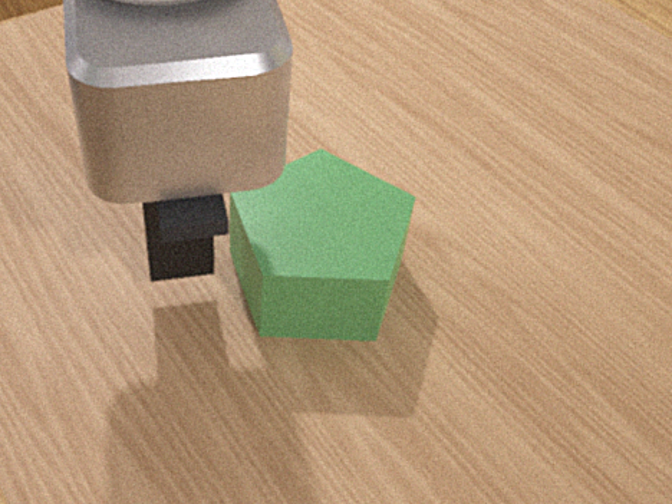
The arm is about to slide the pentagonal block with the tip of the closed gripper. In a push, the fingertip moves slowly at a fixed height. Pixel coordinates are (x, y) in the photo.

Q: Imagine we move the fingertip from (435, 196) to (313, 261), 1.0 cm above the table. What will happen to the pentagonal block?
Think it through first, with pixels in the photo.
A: In the photo, it goes mostly left.
The center of mass is at (319, 247). Projected to the push's height, it's at (318, 260).
The push's line passes through the center of mass.
Pushing left, through the center of mass, slides it with almost no turn.
Answer: It slides along with almost no turn.
